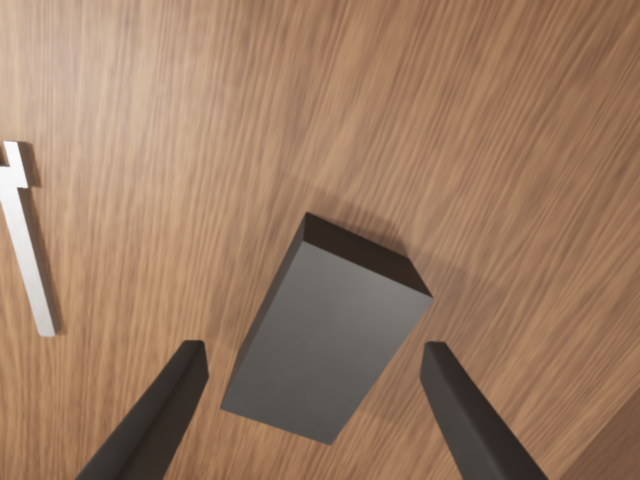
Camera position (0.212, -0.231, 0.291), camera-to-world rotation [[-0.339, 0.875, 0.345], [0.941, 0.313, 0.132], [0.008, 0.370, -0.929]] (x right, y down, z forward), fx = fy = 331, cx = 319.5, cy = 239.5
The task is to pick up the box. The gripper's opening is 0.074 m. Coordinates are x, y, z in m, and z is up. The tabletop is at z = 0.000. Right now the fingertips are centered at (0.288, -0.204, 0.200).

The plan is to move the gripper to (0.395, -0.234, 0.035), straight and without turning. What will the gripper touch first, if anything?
The box
